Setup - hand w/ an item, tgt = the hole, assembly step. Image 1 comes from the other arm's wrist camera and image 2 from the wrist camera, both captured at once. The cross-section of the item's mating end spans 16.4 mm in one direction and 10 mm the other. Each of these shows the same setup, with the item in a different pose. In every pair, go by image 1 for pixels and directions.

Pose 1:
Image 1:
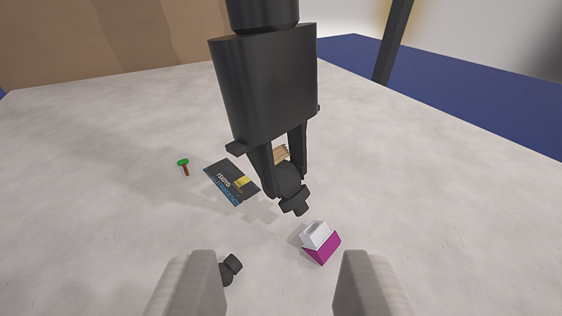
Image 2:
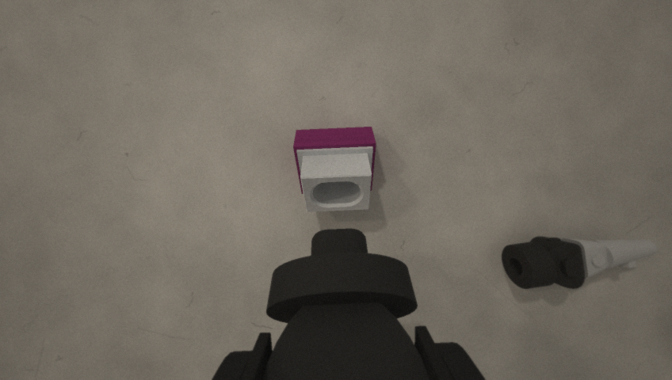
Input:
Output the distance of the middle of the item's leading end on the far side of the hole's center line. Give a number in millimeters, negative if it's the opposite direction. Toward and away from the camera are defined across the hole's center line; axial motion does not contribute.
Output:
0

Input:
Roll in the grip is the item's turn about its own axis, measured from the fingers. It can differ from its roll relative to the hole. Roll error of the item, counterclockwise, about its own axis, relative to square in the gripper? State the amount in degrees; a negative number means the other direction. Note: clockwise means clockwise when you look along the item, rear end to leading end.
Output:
0.0

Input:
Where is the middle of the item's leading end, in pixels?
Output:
(302, 212)

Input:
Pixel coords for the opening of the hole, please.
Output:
(311, 227)

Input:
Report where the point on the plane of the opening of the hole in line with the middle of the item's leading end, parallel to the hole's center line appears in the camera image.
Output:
(311, 227)

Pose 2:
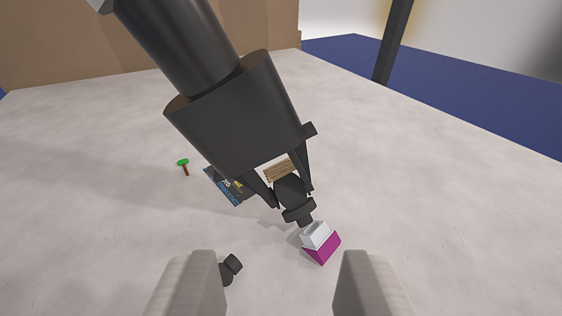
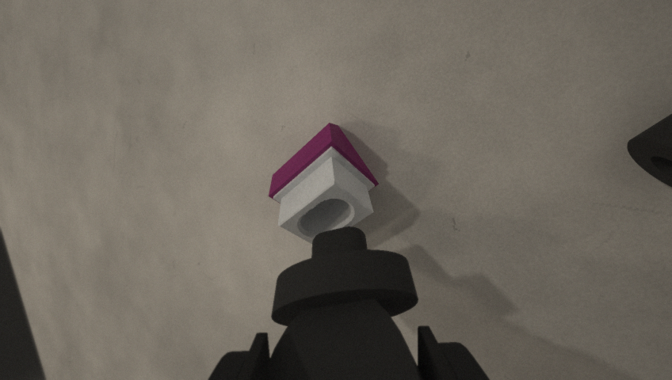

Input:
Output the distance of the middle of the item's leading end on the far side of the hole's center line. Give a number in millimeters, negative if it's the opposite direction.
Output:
5

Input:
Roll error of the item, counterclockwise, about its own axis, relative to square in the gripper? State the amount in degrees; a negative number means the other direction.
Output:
16.9

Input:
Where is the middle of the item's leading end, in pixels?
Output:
(306, 223)

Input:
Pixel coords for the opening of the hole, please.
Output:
(311, 227)

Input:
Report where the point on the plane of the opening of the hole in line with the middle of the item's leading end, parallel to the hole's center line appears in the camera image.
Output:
(308, 227)

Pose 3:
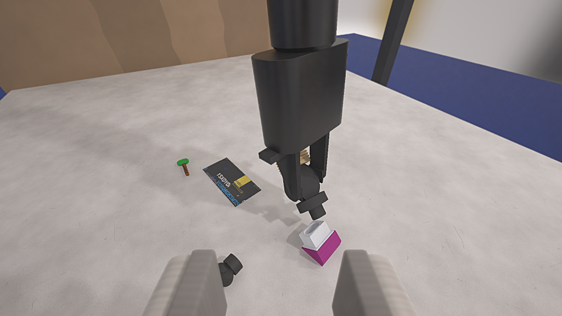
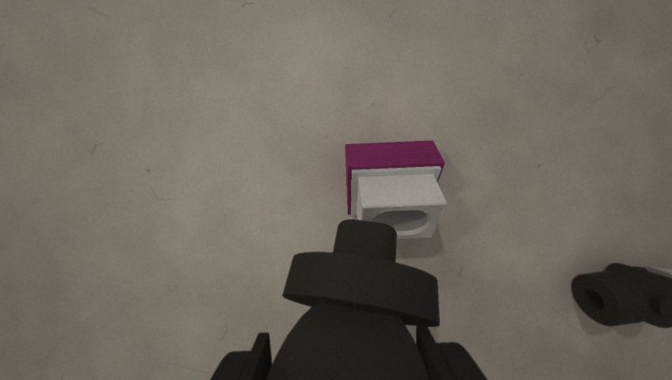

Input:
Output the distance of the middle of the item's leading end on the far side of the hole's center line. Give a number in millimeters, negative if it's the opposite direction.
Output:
1

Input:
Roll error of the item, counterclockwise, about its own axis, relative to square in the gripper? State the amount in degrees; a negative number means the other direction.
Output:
1.1

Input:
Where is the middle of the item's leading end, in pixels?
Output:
(319, 216)

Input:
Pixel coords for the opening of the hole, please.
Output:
(311, 227)

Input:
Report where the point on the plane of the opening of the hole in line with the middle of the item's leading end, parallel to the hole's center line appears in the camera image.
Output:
(321, 221)

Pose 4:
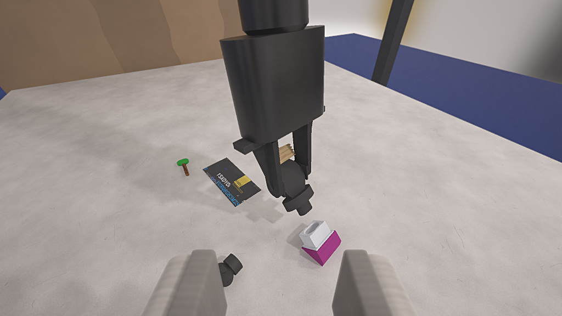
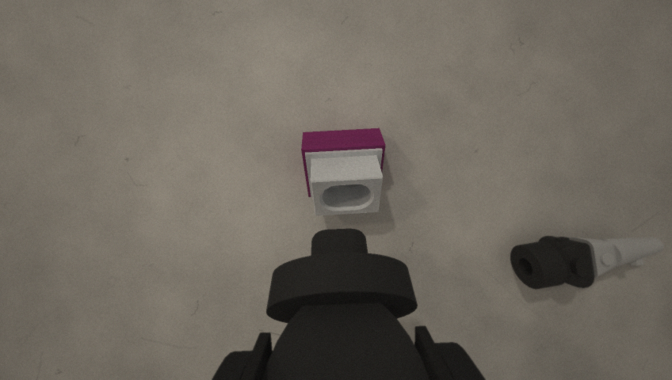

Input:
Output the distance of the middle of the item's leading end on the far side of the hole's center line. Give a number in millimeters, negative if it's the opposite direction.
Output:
2

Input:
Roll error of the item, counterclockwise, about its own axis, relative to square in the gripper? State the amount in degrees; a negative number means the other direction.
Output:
0.0

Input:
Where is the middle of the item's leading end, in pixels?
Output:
(306, 211)

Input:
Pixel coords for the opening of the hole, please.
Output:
(311, 227)

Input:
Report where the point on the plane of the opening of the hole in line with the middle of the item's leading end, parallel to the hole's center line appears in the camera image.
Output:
(314, 225)
